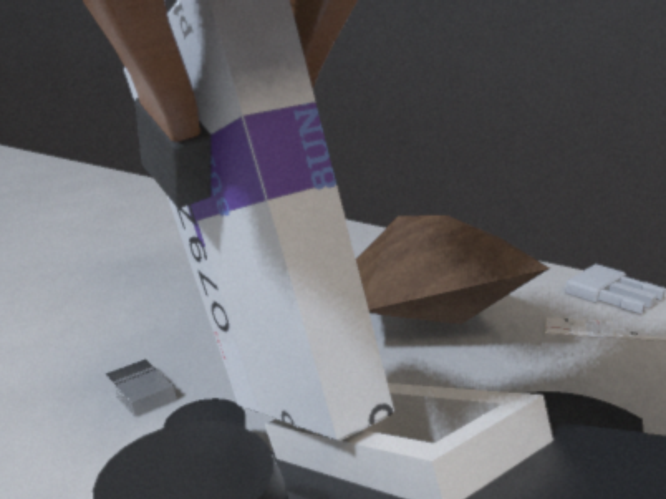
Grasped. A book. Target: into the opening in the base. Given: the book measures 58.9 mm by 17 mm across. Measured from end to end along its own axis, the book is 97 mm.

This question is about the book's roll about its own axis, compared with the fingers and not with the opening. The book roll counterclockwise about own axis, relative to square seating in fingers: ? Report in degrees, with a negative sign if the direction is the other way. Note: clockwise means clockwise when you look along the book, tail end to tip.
-1
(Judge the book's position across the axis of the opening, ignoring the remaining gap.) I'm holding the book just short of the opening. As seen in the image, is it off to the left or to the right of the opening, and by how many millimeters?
To the left, 19.8 mm
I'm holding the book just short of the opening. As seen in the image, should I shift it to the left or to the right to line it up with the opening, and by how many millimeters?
To the right, 19.8 mm
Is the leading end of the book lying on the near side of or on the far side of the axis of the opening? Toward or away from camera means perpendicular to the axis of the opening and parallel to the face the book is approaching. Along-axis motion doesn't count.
far side
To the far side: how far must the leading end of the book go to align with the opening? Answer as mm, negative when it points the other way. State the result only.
-8.0
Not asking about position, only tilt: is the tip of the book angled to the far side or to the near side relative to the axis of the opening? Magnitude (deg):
far side, 3°
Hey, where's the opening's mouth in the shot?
(385, 411)
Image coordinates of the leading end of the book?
(308, 411)
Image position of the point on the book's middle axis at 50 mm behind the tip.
(253, 229)
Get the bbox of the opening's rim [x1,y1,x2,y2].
[292, 389, 502, 443]
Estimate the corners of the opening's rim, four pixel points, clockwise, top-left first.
(292, 417), (351, 389), (502, 403), (433, 443)
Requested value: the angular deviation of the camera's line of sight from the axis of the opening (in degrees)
73°
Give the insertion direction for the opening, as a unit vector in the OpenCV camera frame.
[0.28, 0.92, 0.28]
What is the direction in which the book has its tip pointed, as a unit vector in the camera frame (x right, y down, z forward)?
[0.25, 0.91, 0.32]
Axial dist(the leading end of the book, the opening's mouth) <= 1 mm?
no
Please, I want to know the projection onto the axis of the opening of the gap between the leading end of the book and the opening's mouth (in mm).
4.2 mm
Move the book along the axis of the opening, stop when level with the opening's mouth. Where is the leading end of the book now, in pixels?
(312, 425)
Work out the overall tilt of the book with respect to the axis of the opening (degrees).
3°
